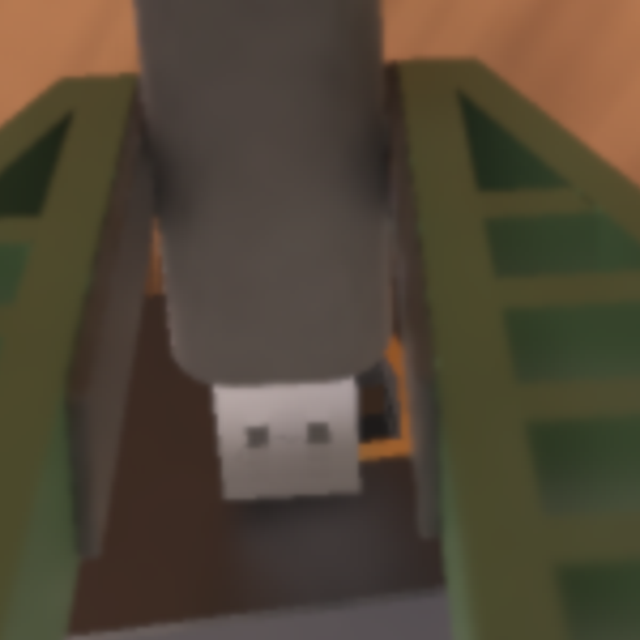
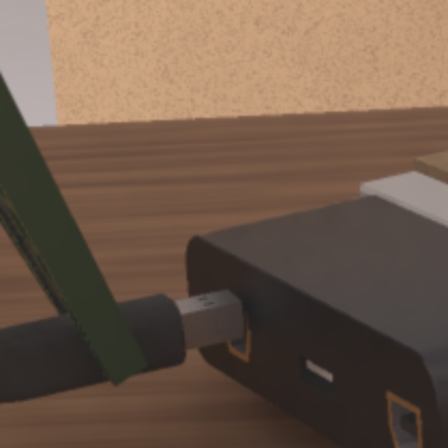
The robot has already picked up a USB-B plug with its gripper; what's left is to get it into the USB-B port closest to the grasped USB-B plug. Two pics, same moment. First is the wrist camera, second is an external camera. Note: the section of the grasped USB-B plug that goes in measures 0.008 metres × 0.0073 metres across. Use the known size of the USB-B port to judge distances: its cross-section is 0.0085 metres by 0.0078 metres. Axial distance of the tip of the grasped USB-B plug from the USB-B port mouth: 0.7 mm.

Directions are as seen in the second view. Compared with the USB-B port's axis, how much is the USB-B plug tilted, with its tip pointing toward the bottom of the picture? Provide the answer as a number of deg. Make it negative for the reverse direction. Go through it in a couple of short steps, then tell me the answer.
Tip at [237, 313]
30 mm back along its center line: [78, 349]
If it were straight, that would be at [85, 352]
The difference has a component of 4.1 px toward the top of the picture
At about 5.68 px/mm, that's 4.1 / 5.68 = 0.7 mm
Its rear end leans asin(0.7 / 30) = 1° that way, so its tip points toward the bottom of the picture
So: 1
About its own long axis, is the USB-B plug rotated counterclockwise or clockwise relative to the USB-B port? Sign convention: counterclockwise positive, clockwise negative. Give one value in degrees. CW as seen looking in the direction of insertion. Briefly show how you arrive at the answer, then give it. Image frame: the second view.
Across its tip, its midline runs from [235, 294] to [239, 332]
Matched to the USB-B port, that would run from [235, 294] to [239, 332]
So it's rolled about 0°
So: 0
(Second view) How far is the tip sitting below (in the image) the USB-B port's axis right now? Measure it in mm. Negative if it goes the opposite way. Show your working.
Tip at [237, 313], USB-B port at [236, 330]
Gap along the axis ≈ 0.7 mm
Pushed straight in, it lands at [240, 313]
Its miss has a component of 16.2 px toward the top of the picture
Scale that way ≈ 5.51 px/mm
Offset = 16.2 / 5.51 = 2.9 mm
So: -2.9
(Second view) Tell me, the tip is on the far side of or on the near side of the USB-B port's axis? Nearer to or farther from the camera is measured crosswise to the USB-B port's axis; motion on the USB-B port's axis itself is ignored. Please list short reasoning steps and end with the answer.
The second view: tip at [237, 313], USB-B port at [236, 330]
The first view: tip at [292, 448], USB-B port at [331, 396]
Let g be the gap along the axis, d the offset away from the second view's camera, and s the offset downward in the second view
s ≈ -2.9 mm
In the second view it looks -0.8 mm out along the axis: 0.92 g + 0.39 d = -0.8
In the first view it looks -3.1 mm across the axis (right is positive): 0.98 d - 0.18 s = -3.1
Solving: g = 0.7 mm, d = -3.7 mm
So: near side
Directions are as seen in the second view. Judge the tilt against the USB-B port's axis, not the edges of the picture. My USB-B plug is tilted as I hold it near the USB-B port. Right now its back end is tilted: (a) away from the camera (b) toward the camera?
a
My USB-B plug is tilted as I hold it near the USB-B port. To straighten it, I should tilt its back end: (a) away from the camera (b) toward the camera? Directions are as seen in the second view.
b
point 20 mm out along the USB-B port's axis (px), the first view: [273, 170]
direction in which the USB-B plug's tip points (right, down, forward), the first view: [0.02, 0.83, 0.55]
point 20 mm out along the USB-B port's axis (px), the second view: [136, 356]
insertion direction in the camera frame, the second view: [0.85, -0.15, 0.50]
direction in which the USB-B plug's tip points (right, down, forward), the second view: [0.91, -0.15, 0.38]
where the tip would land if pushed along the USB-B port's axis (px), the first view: [293, 455]
